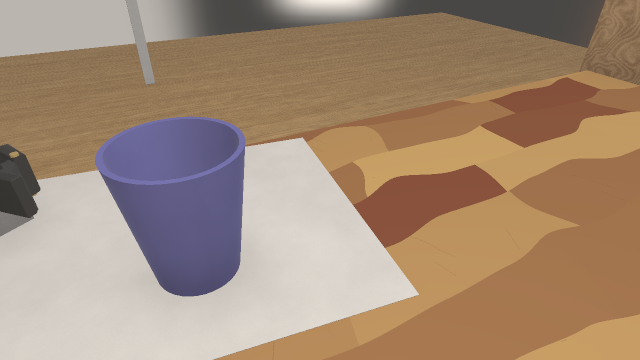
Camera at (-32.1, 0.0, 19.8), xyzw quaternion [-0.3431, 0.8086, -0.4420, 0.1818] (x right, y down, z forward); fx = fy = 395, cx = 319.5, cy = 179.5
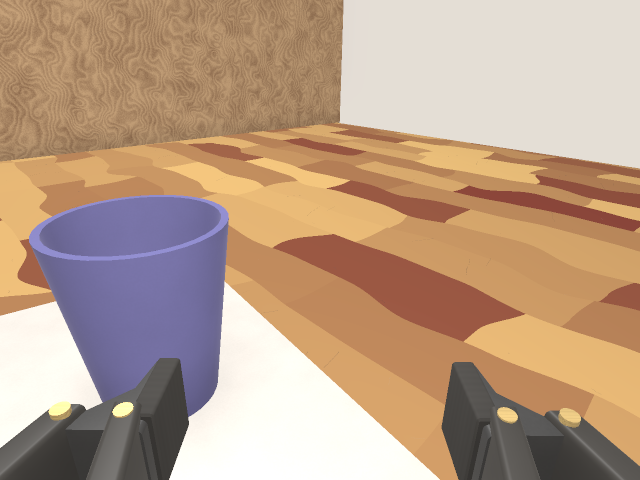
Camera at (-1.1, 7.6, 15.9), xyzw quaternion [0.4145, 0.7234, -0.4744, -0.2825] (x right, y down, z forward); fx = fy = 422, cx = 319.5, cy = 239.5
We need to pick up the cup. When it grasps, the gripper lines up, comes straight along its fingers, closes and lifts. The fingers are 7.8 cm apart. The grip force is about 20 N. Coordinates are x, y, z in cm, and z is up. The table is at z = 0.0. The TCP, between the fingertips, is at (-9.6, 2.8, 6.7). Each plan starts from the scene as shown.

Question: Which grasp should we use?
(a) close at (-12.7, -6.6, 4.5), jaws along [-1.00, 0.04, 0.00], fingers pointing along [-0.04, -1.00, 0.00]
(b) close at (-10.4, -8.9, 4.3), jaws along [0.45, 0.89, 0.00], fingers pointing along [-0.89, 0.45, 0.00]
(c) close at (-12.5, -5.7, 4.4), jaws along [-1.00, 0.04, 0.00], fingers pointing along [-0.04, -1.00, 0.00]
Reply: (a)

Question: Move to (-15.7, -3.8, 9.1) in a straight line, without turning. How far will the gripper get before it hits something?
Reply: About 4.8 cm
